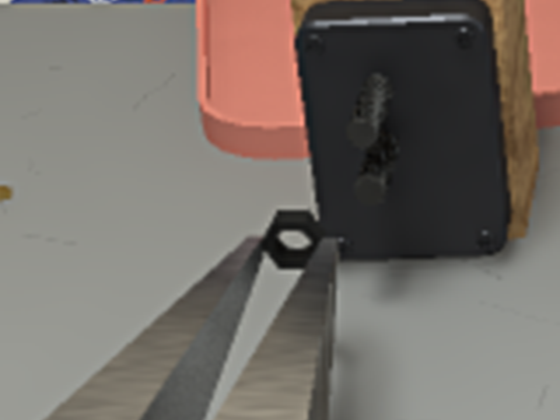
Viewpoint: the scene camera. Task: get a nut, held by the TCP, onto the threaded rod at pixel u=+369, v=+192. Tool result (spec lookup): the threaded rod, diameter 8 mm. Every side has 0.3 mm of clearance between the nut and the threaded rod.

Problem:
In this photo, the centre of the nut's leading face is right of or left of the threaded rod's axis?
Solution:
left

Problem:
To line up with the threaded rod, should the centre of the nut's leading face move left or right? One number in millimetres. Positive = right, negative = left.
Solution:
14

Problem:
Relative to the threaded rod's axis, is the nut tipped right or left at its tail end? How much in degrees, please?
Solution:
Hard to tell from this view: somewhere between 8 degrees left and 22 degrees right. I'd look again from closer, or from another side.

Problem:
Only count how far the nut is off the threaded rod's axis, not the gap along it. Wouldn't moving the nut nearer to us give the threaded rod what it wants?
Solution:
Yes

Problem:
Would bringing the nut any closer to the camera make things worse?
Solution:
No

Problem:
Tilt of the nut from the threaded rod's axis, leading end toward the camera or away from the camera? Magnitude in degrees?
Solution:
Hard to tell from this view: somewhere between 11 degrees toward and 21 degrees away. A closer look or another angle would help.

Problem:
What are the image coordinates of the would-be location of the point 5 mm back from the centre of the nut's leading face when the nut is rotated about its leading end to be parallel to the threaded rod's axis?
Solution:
(292, 242)

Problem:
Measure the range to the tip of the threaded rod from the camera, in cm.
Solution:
63.6 cm

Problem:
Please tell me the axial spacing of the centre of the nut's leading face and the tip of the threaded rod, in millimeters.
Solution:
22 mm

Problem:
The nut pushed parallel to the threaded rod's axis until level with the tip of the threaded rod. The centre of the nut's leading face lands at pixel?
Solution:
(310, 192)

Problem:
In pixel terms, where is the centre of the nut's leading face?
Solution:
(295, 232)
